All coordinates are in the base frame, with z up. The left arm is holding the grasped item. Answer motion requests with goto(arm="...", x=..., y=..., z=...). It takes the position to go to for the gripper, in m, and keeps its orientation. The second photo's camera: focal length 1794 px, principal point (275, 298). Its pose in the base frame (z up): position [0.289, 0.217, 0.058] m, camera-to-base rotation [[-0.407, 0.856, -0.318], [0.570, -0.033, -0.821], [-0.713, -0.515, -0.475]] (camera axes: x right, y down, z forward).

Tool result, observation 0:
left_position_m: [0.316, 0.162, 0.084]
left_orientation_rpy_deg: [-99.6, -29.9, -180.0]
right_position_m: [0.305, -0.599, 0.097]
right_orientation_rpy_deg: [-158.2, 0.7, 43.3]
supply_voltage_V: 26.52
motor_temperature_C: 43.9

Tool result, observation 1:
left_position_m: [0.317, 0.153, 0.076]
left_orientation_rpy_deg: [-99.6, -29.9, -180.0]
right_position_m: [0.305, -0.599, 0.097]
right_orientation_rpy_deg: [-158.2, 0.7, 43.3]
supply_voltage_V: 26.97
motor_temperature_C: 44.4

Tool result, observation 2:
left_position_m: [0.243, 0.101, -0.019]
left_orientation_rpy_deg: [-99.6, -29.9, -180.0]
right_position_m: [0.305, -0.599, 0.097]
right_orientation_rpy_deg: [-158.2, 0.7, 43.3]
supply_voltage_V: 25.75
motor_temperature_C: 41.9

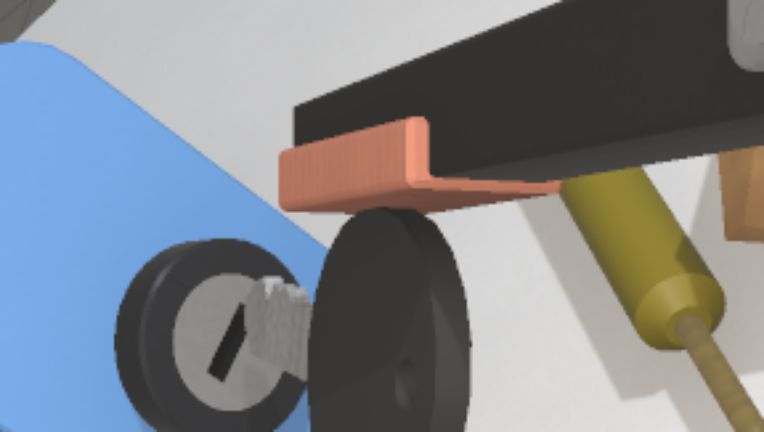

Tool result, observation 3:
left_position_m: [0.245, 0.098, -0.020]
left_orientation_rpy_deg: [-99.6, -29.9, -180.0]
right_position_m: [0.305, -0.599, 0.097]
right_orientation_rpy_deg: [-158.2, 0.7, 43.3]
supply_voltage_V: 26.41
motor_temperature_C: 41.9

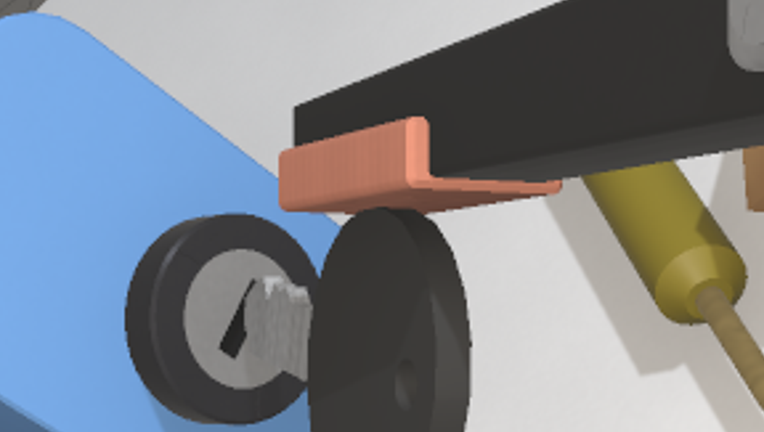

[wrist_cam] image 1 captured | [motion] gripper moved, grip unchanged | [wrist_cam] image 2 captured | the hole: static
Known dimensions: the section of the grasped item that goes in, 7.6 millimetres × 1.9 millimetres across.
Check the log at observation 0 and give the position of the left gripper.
[0.316, 0.162, 0.084]

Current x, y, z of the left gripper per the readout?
[0.245, 0.098, -0.020]
